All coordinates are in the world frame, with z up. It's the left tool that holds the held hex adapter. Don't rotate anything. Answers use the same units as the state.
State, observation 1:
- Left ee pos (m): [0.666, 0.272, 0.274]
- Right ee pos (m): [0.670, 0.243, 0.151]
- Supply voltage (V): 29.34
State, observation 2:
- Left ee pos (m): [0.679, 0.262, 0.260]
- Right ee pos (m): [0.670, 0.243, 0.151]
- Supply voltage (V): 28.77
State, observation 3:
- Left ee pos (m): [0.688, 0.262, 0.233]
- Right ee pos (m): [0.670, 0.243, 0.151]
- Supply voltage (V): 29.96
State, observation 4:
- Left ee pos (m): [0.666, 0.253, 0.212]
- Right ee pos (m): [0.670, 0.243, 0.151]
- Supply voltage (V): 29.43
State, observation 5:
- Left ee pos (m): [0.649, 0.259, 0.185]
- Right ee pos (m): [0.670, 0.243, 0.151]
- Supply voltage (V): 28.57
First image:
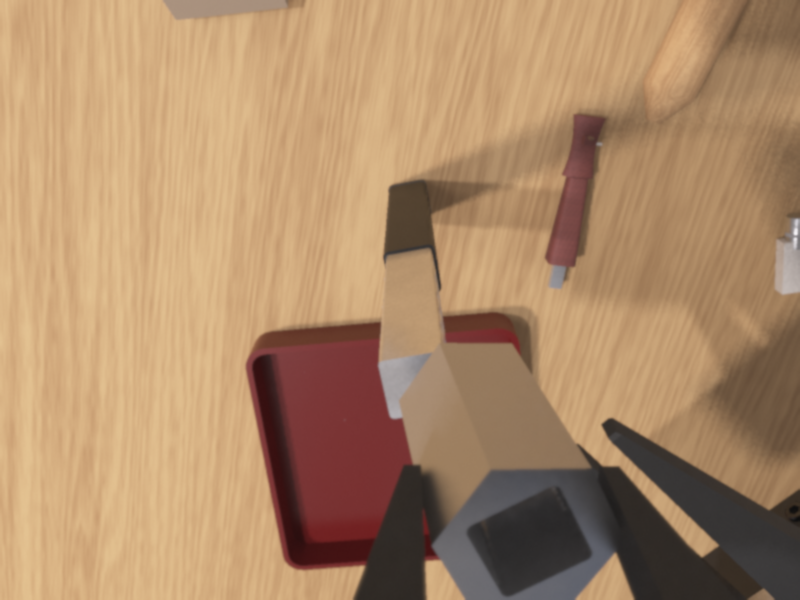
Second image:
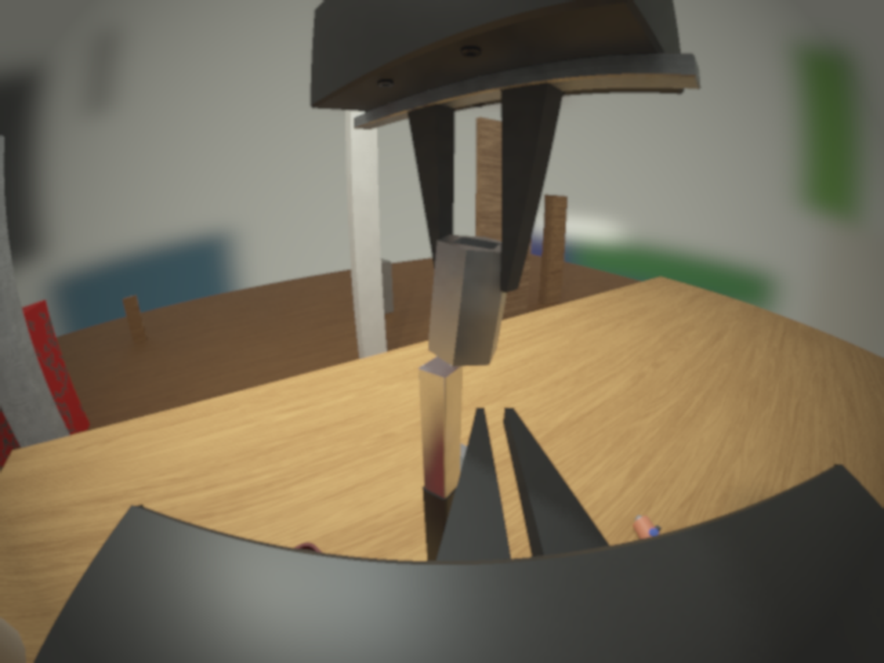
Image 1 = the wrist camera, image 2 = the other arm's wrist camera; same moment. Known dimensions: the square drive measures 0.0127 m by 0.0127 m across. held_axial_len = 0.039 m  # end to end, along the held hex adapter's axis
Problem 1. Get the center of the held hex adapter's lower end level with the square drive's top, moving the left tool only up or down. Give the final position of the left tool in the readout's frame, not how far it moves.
[0.649, 0.259, 0.176]
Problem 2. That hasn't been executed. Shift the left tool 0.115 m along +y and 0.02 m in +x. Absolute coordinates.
[0.669, 0.374, 0.185]
